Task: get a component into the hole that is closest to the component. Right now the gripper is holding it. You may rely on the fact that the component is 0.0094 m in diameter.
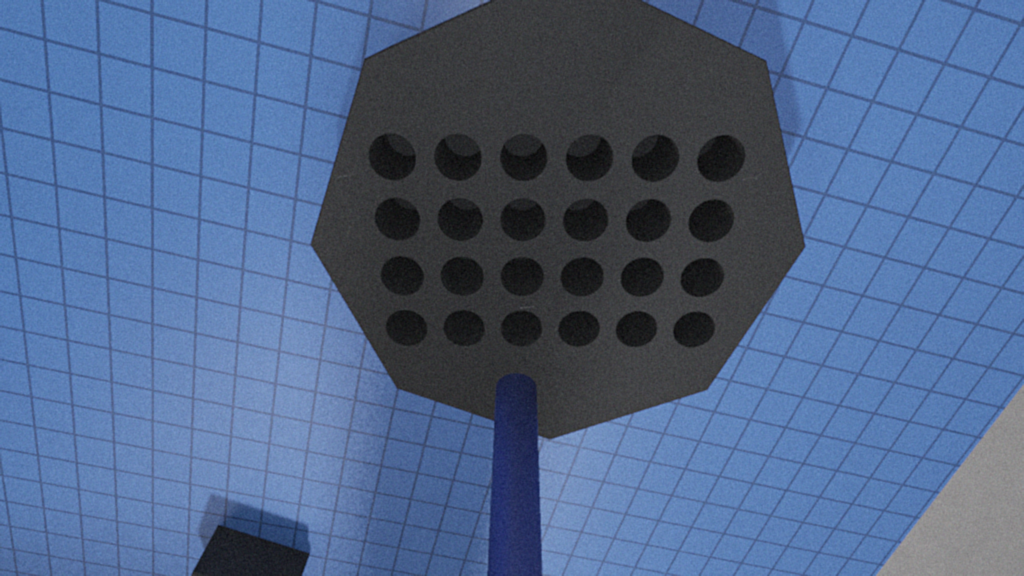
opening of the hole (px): (521, 328)
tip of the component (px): (516, 388)
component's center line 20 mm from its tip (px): (515, 457)
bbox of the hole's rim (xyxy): [500, 310, 542, 346]
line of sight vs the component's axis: 44.1°
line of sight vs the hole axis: 30.3°
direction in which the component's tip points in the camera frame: [0.01, -0.57, 0.82]
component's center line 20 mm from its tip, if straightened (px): (516, 447)
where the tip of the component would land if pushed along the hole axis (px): (516, 338)

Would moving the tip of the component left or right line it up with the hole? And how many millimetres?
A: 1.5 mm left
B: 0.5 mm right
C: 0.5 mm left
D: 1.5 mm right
D

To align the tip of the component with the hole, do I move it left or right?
right

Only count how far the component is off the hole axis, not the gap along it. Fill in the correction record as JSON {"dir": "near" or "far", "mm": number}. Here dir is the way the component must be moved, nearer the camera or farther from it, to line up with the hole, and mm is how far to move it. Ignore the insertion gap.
{"dir": "near", "mm": 2.9}

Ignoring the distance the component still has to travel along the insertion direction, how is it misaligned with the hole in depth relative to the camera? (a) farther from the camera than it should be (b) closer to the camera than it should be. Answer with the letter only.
a

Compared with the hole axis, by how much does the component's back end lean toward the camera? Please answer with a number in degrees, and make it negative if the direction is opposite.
-8.3

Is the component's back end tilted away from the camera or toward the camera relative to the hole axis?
away
